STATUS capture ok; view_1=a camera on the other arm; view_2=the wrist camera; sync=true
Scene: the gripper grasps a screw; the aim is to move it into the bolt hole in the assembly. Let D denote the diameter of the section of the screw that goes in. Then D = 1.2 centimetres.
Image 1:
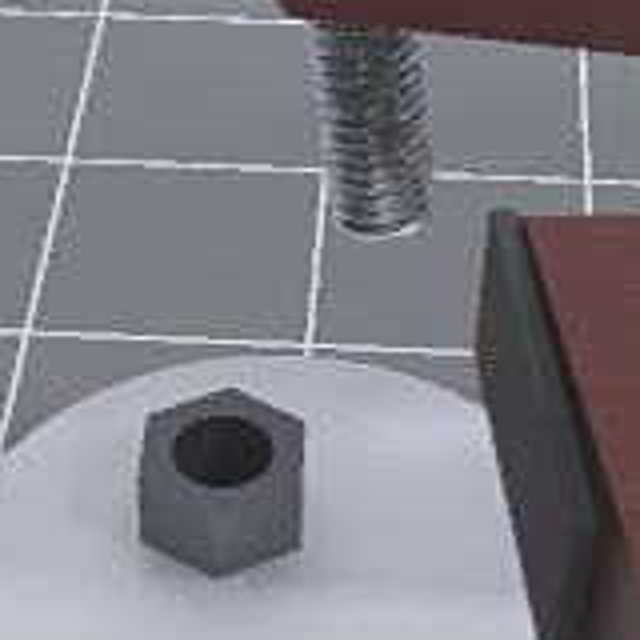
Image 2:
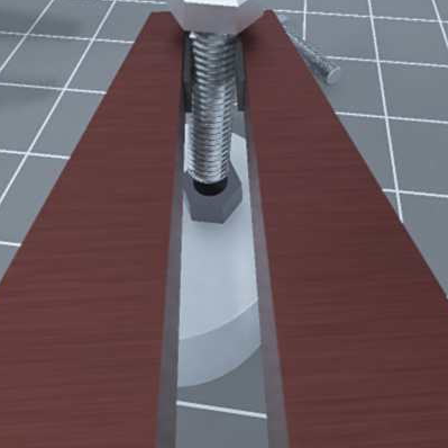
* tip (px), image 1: (383, 213)
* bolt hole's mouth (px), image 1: (222, 451)
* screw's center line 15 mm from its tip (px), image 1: (369, 99)
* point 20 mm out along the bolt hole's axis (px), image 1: (218, 329)
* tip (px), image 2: (208, 167)
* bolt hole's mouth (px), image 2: (210, 180)
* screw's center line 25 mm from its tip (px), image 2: (211, 98)
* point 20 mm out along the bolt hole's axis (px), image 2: (207, 145)
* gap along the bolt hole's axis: 34.7 mm
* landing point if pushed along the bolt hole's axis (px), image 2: (213, 230)
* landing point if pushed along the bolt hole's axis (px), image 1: (375, 433)
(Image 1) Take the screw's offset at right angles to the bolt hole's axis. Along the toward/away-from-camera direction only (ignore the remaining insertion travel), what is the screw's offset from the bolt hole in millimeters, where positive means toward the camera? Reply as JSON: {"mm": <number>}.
{"mm": -3.2}
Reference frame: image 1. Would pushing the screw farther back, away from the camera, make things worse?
Yes
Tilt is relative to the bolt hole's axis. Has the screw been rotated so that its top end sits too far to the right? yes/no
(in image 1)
no
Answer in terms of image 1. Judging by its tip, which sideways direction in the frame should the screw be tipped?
Left
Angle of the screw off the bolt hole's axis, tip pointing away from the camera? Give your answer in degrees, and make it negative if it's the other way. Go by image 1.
-4
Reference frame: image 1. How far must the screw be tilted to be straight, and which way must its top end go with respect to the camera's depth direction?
4 degrees, top end toward the camera
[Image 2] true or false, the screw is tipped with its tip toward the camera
true
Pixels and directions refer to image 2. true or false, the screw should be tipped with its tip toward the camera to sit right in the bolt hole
false
